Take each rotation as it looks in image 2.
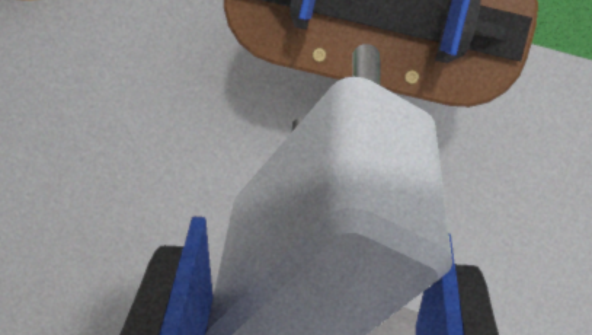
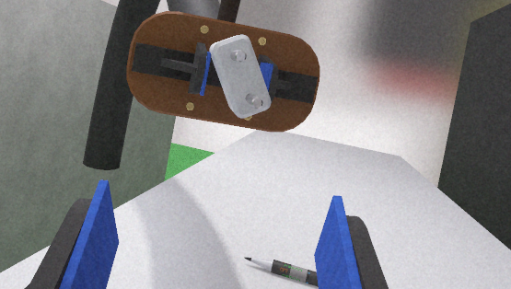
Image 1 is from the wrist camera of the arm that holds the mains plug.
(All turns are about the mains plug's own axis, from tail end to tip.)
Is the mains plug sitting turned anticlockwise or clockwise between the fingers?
anticlockwise
